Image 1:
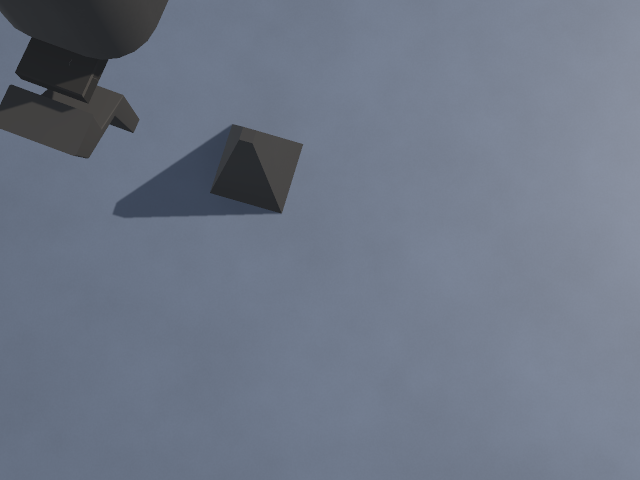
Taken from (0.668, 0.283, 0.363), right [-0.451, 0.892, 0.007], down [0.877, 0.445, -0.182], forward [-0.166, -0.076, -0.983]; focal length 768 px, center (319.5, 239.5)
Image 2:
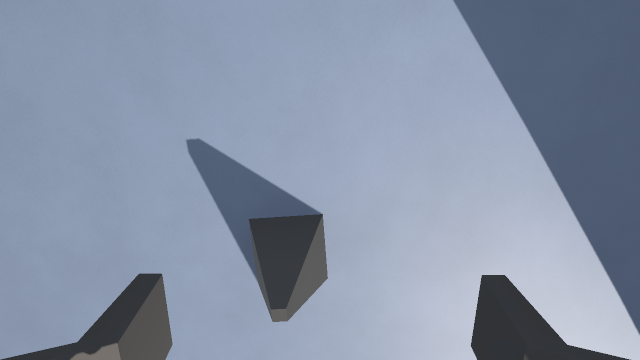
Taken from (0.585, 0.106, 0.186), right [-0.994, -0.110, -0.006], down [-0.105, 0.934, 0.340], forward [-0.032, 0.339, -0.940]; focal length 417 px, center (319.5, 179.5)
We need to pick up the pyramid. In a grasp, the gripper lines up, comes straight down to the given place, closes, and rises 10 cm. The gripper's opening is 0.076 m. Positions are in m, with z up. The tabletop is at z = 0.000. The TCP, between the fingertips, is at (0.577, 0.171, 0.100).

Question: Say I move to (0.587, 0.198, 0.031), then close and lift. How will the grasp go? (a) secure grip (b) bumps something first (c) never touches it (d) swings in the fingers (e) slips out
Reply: a

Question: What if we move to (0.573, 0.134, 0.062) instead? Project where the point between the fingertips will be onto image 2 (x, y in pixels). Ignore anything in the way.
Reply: (349, 131)
